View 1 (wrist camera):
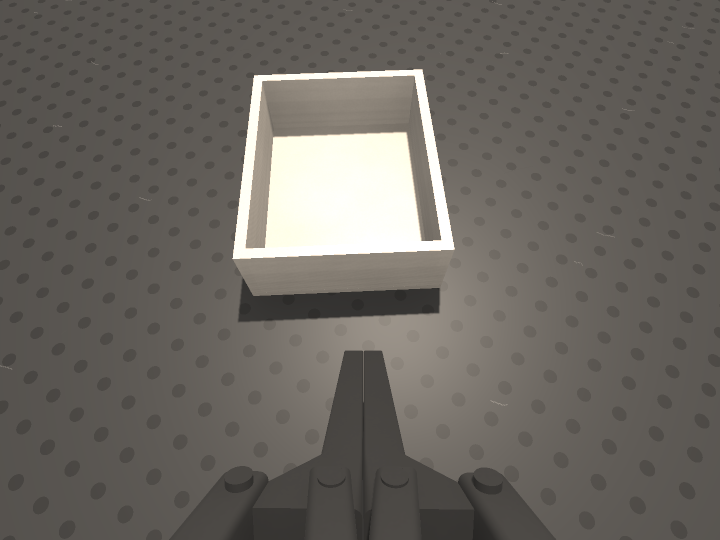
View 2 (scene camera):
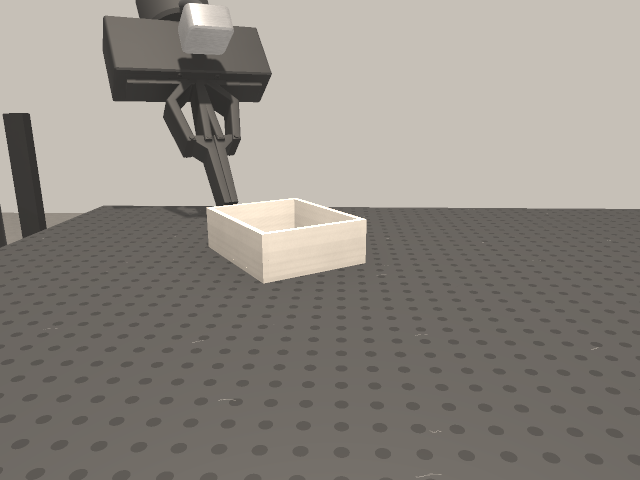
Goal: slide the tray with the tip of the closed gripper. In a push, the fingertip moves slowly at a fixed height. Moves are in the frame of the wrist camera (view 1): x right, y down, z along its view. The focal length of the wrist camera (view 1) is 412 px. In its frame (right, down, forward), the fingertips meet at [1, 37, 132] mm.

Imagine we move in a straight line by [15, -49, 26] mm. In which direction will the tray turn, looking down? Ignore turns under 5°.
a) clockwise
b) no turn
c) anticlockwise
c

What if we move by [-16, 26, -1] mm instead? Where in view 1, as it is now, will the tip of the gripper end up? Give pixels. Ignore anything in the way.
[313, 468]

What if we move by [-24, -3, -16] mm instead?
[280, 388]

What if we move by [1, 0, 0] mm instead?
[365, 384]
